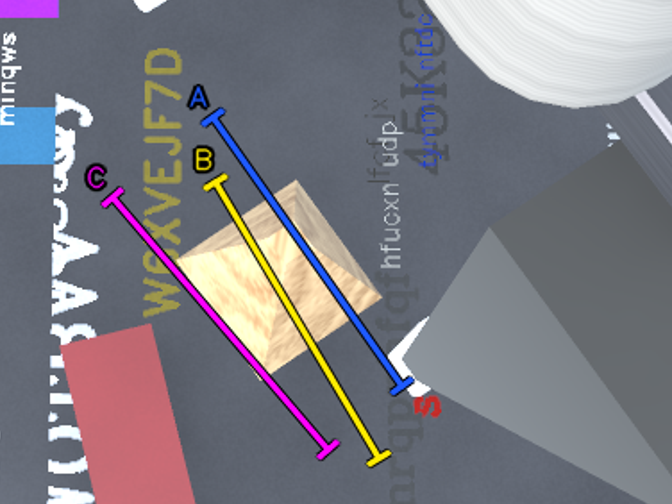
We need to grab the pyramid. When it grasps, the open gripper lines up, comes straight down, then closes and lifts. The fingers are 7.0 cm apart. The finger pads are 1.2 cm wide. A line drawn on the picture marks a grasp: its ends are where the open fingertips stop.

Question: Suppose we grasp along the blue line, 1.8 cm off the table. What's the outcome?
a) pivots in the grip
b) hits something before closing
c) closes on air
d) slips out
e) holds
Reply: e
